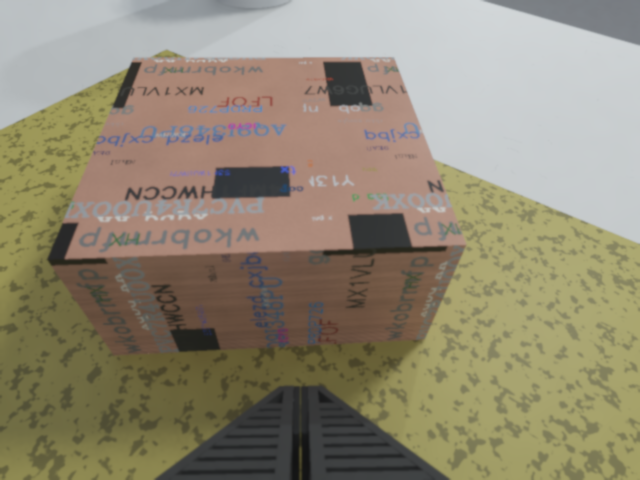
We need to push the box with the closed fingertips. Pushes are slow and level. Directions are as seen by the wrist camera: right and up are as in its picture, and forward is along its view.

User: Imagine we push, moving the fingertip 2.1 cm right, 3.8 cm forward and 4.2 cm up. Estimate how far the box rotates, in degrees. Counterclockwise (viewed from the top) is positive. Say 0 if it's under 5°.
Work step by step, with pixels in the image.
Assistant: The push goes from (300, 406) to (355, 270).
In the image, it goes mostly up.
The center of mass is at (269, 189). Projected to the push's height, it's at (271, 213).
The push's line passes right of the center of mass.
Pushing up, right of the center of mass, turns it counterclockwise.
Answer: 16
